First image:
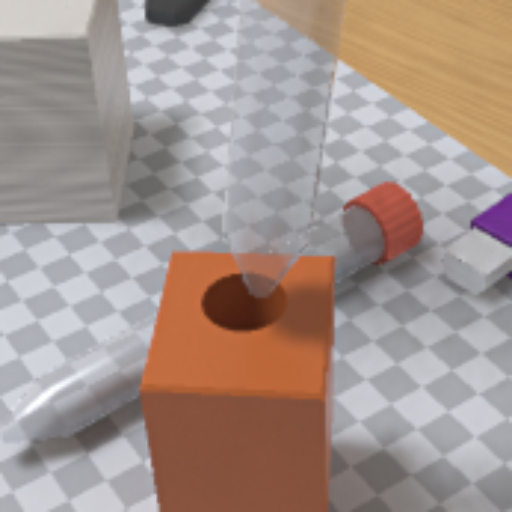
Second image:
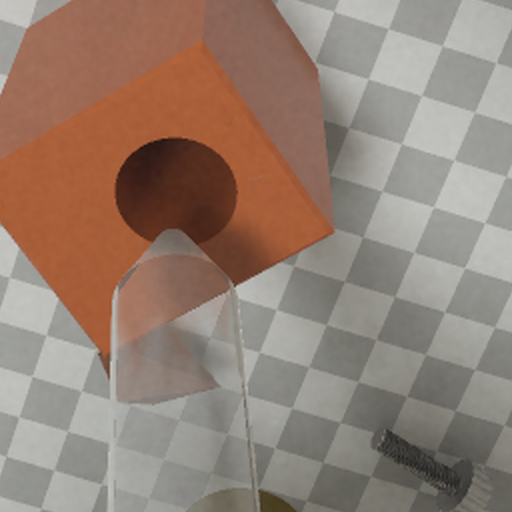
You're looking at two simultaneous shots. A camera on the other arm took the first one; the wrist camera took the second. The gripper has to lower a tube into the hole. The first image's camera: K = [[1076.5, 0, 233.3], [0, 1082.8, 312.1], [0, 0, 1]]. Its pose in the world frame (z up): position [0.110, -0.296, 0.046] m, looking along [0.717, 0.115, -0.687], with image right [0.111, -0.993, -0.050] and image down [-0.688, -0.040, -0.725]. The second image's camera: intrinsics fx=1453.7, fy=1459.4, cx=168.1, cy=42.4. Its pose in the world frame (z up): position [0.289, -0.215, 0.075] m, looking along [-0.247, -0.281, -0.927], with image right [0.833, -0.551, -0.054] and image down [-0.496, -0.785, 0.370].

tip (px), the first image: [260, 290]
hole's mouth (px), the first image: [244, 301]
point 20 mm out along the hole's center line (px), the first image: [238, 205]
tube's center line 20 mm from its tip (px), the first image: [271, 190]
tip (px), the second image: [172, 240]
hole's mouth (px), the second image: [176, 193]
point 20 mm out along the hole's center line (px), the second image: [166, 283]
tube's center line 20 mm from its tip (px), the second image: [177, 353]
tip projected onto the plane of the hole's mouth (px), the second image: [174, 221]
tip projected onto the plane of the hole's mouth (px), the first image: [261, 311]
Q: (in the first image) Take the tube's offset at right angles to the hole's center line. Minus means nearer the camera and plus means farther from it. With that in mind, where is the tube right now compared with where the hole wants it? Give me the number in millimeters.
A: -2.6 mm
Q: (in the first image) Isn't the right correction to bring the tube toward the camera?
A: No
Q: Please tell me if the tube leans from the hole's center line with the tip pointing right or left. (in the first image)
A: left
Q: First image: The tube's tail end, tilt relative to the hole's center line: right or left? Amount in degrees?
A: 7° right
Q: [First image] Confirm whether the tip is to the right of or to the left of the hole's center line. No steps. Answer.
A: right
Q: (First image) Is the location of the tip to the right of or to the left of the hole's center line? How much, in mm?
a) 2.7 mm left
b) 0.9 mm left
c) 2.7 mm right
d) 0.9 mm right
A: c
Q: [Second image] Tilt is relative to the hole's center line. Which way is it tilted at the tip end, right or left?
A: left
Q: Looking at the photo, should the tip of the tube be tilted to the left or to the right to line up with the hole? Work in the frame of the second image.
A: To the right.
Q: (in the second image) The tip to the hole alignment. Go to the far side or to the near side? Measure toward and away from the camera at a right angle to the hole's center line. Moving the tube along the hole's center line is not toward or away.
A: near side
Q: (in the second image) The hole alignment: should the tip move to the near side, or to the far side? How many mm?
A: 3.7 mm to the near side
